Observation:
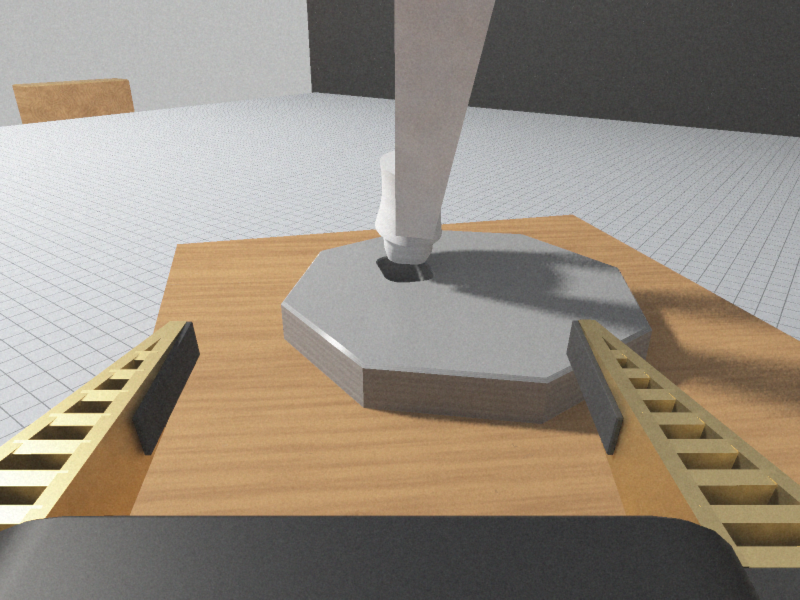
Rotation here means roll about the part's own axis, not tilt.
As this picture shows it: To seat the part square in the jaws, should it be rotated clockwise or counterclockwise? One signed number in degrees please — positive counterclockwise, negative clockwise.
-5
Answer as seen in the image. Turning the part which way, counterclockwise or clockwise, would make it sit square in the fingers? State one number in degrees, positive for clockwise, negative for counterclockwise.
5
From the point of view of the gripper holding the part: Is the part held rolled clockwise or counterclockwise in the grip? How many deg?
Counterclockwise, 5 degrees
